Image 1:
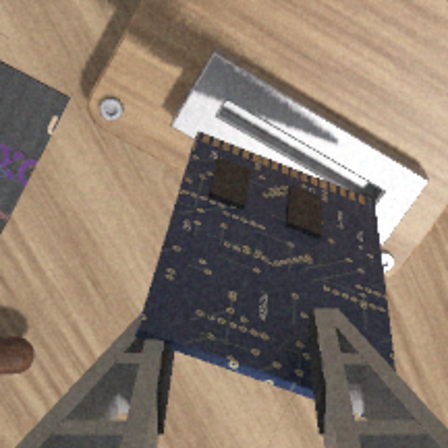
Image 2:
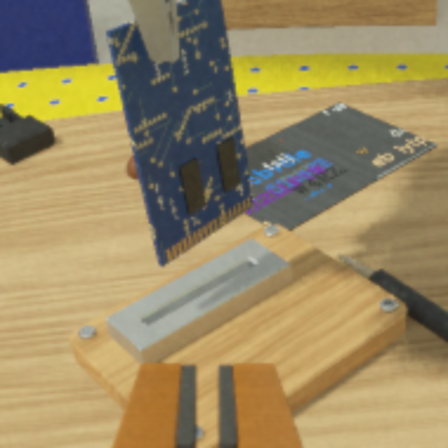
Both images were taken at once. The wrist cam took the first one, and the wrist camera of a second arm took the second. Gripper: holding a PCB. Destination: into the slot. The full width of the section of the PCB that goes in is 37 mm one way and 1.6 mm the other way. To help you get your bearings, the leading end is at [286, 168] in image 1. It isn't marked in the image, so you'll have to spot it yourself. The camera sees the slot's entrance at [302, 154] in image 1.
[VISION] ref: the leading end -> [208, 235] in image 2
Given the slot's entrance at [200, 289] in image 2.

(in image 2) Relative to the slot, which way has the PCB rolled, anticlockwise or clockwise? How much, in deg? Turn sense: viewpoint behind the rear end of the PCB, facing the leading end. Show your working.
Across its leading end, its midline runs from [160, 267] to [252, 206]
Matched to the slot, that would run from [153, 263] to [259, 208]
So it's rolled about 9° anticlockwise
So: anticlockwise, 9 degrees

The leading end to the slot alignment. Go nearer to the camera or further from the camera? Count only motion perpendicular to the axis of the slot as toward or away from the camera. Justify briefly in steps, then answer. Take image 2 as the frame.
Image 2: leading end at [208, 235], slot at [200, 289]
Image 1: leading end at [286, 168], slot at [302, 154]
Let g be the gap along the axis, d the offset away from image 2's camera, and s the offset to the right in image 2
s ≈ 4.2 mm
In image 2 it looks 14.5 mm out along the axis: 0.78 g + 0.63 d - 0.01 s = 14.5
In image 1 it looks -3.6 mm across the axis (right is positive): -0.97 d - 0.26 s = -3.6
Solving: g = 16.6 mm, d = 2.6 mm
So: nearer

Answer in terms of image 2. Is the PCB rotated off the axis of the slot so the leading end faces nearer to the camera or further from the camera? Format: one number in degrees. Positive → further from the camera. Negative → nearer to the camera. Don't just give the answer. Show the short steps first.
If it were straight, the PCB would be seen about 55° from end-on
It's seen about 61° from end-on
Its rear end leans 61 - 55 = 6° further from the camera, so its leading end points nearer to the camera
So: -6

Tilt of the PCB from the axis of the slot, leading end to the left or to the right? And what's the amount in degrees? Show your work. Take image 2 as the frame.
Leading end at [208, 235]
30 mm back along its center line: [189, 135]
If it were straight, that would be at [197, 140]
The difference has a component of 7.0 px to the left
At about 3.9 px/mm, that's 7.0 / 3.9 = 1.8 mm
Its rear end leans asin(1.8 / 30) = 3° that way, so its leading end points to the right
So: right, 3 degrees

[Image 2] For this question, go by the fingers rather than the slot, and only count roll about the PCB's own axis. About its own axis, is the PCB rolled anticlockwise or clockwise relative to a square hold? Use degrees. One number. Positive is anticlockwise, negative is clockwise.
-21

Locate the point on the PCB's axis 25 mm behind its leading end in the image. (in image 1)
[281, 232]

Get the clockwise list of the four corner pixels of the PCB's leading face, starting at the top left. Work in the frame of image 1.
[197, 130], [374, 199], [371, 206], [194, 137]

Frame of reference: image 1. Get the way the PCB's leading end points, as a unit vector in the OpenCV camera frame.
[0.04, -0.48, 0.88]

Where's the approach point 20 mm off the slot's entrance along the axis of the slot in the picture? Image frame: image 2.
[192, 232]

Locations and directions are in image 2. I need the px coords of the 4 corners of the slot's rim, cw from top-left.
[141, 317], [248, 257], [256, 262], [148, 323]

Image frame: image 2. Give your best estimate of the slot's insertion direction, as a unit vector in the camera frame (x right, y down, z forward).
[0.10, 0.75, 0.65]

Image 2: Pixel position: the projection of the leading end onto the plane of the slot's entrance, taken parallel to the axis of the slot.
[214, 282]

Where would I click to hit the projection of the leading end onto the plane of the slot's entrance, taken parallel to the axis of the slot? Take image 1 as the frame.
[282, 142]

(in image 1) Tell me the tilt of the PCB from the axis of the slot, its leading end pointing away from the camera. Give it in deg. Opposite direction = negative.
-5

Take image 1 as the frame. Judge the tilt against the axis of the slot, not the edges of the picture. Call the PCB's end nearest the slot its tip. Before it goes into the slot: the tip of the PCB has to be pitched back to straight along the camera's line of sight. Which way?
Away from the lens
